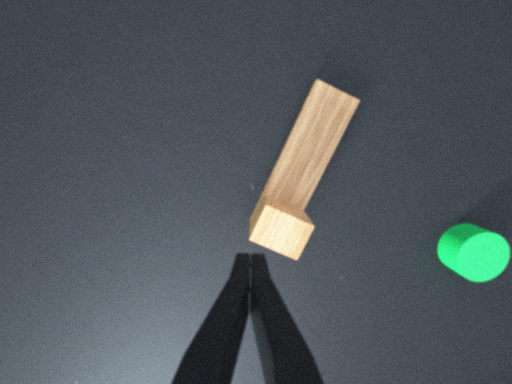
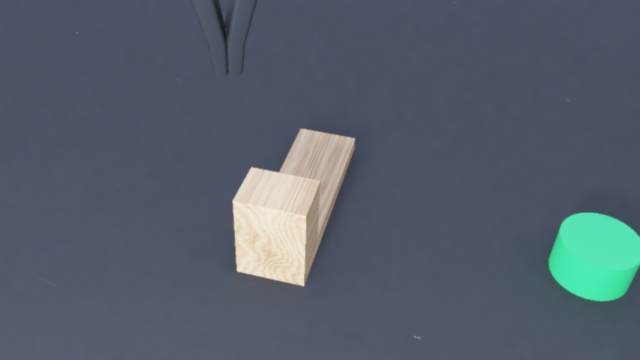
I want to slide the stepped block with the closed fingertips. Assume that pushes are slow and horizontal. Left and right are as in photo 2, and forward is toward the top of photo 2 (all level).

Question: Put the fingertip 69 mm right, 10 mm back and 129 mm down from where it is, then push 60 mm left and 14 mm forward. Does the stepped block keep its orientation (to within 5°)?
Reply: No
